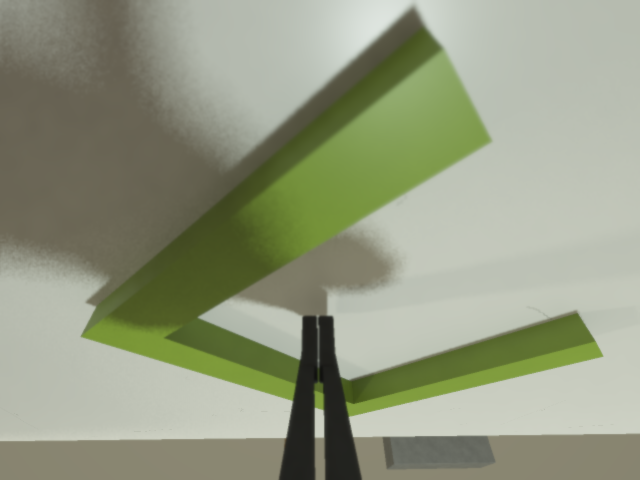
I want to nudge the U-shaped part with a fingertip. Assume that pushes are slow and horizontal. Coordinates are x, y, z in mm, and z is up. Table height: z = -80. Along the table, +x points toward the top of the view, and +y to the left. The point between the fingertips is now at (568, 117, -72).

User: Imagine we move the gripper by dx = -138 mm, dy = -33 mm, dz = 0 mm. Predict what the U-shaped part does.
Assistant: It slides along with almost no turn.

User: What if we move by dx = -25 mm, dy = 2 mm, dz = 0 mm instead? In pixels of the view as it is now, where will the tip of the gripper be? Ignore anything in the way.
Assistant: (312, 354)

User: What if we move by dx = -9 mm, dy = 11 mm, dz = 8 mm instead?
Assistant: (288, 358)

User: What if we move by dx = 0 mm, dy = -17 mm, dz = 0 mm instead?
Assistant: (361, 325)
